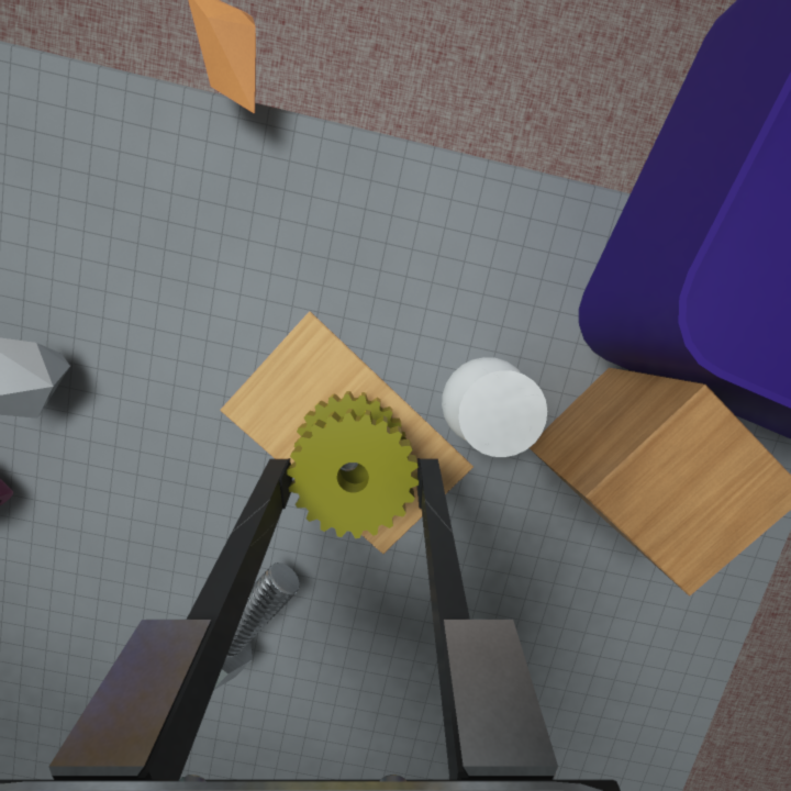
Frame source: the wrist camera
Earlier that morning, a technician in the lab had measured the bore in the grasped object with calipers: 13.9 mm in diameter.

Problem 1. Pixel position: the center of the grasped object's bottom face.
(355, 469)
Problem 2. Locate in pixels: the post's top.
(347, 460)
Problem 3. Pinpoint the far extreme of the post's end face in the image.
(344, 468)
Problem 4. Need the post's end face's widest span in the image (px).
18 px
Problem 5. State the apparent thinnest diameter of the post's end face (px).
17 px
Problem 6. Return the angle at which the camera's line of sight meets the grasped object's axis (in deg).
20.2°
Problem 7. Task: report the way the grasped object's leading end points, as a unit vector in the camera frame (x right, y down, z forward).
[0.00, -0.17, 0.99]
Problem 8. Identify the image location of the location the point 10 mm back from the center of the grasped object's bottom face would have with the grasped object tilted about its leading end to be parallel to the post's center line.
(353, 477)
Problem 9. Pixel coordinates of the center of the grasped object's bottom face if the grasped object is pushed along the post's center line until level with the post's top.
(355, 467)
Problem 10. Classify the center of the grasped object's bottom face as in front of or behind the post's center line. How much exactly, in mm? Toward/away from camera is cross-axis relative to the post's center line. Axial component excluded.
behind, 2.1 mm
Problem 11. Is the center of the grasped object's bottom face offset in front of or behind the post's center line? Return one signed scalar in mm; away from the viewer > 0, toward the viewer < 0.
2.1
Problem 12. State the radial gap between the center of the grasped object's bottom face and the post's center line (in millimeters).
5.1 mm
